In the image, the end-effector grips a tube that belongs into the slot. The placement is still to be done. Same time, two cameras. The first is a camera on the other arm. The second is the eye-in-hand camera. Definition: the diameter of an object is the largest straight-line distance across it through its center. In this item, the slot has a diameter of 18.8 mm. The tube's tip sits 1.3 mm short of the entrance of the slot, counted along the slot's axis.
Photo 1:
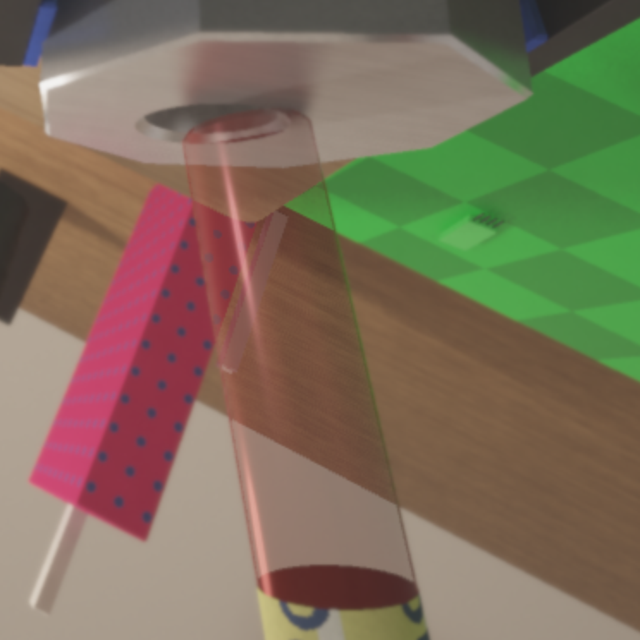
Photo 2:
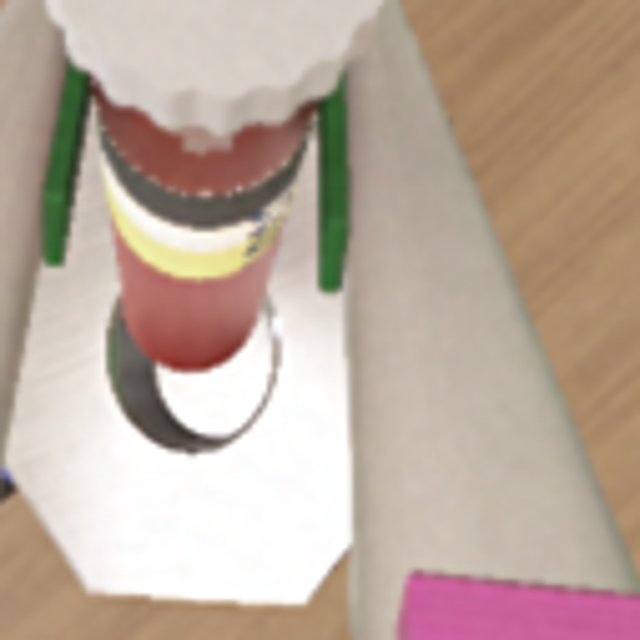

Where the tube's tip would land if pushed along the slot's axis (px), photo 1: (243,118)
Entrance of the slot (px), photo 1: (210,125)
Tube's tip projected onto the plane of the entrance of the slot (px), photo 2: (192,293)
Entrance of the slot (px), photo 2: (193,346)
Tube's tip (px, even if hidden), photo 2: (192,292)
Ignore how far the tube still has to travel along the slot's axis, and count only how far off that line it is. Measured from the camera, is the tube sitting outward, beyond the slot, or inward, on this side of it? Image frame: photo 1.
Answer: Inward
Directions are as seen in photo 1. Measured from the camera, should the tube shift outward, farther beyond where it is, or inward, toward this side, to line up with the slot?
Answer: Outward
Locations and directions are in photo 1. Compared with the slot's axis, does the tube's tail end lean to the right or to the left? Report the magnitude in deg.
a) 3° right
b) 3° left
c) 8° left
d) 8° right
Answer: d
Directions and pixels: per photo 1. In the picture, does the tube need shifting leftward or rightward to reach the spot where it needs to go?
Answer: It needs shifting leftward.
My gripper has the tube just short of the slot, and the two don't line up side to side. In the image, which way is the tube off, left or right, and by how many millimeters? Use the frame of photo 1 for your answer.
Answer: Right, 4.5 mm
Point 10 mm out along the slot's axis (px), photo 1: (212,193)
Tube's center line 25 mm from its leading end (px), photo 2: (195,246)
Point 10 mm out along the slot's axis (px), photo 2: (186,344)
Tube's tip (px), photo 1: (243,127)
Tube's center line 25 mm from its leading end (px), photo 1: (280,310)
